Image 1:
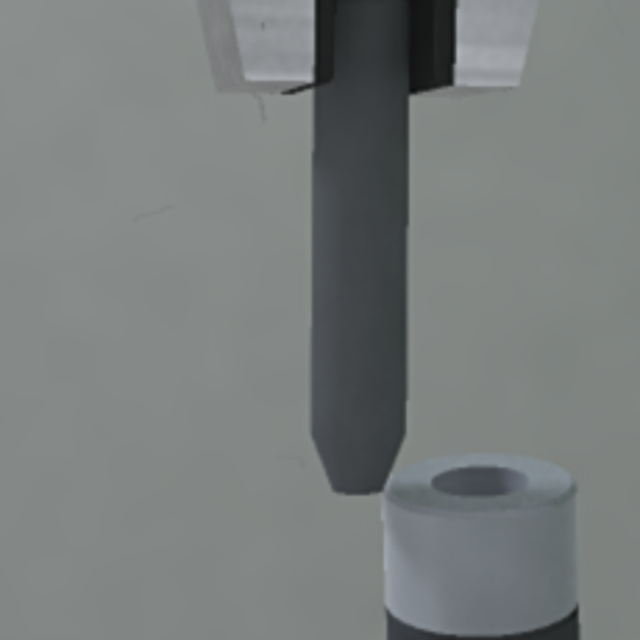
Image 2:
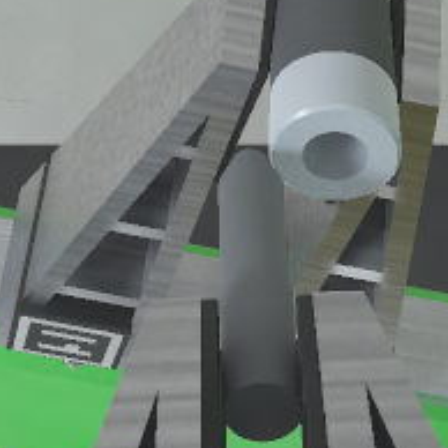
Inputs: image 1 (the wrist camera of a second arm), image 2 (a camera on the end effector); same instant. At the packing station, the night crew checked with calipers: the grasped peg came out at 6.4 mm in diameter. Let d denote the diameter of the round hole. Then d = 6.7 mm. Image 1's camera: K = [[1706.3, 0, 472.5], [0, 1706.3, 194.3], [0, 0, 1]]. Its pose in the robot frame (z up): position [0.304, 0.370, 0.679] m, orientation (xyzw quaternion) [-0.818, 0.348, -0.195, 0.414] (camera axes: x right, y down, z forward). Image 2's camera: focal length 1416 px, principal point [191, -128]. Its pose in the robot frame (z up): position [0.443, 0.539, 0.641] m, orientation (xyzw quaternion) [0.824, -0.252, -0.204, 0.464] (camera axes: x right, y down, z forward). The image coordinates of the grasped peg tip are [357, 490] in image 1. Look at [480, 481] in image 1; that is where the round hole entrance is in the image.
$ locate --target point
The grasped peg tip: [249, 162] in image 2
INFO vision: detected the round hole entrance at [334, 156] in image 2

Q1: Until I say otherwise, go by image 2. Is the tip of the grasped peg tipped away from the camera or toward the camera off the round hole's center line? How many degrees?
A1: 7.9° away

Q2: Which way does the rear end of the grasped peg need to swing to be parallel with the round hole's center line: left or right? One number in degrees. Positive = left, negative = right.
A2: 3.6

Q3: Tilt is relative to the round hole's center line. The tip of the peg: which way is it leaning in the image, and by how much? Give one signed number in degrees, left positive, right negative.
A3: 3.6°

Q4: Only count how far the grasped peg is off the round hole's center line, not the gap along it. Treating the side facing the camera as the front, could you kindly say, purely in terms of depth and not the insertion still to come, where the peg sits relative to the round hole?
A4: Behind it

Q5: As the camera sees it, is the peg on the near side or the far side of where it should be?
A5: the far side
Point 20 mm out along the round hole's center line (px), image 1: [474, 189]
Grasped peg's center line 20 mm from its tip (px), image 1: [360, 188]
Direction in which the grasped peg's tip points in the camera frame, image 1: [-0.01, 1.00, 0.00]
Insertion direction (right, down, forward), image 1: [0.02, 0.99, 0.15]
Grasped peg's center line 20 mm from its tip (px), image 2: [257, 303]
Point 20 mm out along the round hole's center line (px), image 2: [339, 319]
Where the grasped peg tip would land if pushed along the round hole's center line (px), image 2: [249, 159]
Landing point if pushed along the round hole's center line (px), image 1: [358, 496]
